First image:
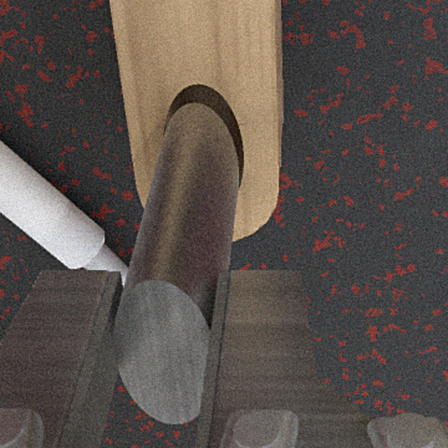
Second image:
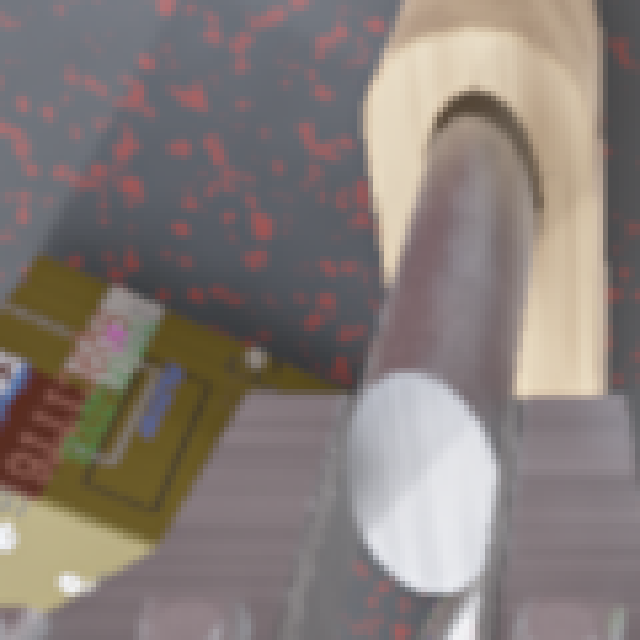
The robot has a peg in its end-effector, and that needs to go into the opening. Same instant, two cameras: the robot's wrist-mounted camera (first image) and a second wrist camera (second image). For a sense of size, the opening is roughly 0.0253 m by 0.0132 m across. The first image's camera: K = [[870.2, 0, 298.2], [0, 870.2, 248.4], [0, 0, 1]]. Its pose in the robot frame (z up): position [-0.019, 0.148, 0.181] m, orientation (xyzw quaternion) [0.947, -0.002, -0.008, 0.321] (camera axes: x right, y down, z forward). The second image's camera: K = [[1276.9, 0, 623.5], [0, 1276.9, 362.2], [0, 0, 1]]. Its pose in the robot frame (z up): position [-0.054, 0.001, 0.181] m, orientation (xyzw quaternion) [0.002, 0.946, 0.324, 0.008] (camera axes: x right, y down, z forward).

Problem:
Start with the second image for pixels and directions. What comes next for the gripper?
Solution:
It's lined up and straight, so push it straight in.
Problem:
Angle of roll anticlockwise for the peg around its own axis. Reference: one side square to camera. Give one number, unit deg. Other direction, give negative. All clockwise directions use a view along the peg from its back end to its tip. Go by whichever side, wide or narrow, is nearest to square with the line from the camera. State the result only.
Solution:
14.1
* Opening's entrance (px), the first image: (204, 153)
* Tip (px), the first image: (200, 170)
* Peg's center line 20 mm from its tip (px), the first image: (186, 246)
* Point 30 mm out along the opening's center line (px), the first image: (182, 266)
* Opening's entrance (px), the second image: (483, 193)
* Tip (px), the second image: (478, 219)
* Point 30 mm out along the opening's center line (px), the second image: (450, 358)
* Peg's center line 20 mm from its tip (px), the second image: (456, 328)
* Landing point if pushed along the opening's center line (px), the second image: (483, 193)
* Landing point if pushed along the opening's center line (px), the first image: (204, 153)
